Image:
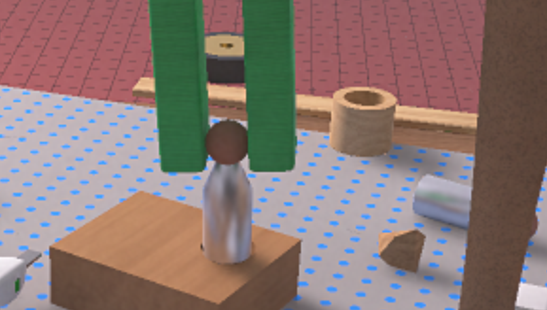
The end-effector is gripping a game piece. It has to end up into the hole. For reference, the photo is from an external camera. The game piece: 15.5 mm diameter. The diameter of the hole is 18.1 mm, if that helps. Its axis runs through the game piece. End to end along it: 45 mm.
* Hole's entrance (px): (228, 247)
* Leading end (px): (227, 253)
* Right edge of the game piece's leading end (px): (250, 253)
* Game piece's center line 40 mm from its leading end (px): (227, 137)
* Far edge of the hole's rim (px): (229, 234)
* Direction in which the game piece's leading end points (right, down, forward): [0.03, 0.88, 0.48]
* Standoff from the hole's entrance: 1.2 mm
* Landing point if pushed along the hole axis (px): (227, 256)
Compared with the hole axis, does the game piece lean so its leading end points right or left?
Right
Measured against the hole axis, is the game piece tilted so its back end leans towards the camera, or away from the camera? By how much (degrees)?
0°
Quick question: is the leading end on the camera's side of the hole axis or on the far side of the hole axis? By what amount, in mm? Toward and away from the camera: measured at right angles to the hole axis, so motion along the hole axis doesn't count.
Camera's side, 6.7 mm
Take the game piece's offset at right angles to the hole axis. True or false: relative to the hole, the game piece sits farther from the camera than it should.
False
